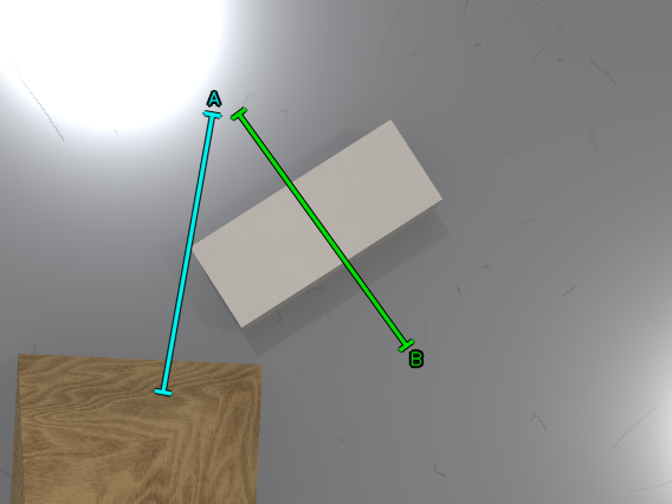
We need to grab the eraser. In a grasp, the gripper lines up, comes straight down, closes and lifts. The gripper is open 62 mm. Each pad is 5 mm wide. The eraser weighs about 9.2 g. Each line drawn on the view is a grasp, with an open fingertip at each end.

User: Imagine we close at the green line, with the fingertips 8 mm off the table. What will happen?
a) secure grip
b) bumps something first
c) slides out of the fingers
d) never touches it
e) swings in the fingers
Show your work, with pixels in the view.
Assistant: Open fingertips: (238, 113) and (406, 345)
Way in: clear.
The fingers overlap it by 3 mm from their tips.
Width at the pads: 20 mm
Once gripped, the pads press on it head-on.
Weight: about 9.2 g
Center of mass: (315, 227), 1 mm horizontally from the middle of where it's gripped
The pads can hold that.
Answer: a
